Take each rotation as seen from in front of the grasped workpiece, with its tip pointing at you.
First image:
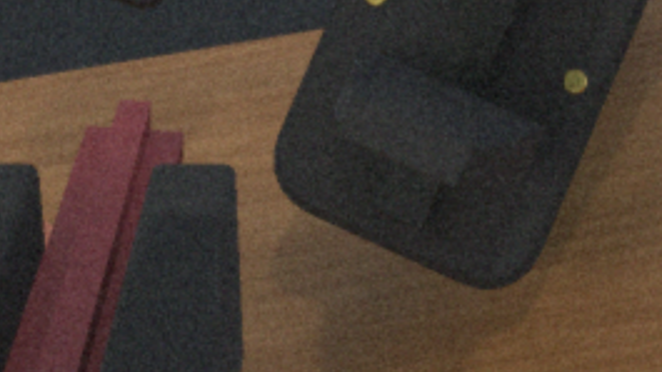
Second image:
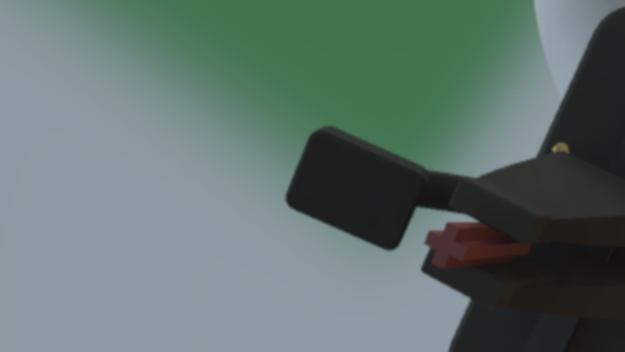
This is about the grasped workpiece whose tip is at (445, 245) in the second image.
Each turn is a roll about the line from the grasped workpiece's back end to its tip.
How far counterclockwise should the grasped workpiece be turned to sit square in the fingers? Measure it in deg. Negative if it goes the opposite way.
-4.0

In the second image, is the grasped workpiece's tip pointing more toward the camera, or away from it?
toward

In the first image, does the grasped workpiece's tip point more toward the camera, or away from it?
away
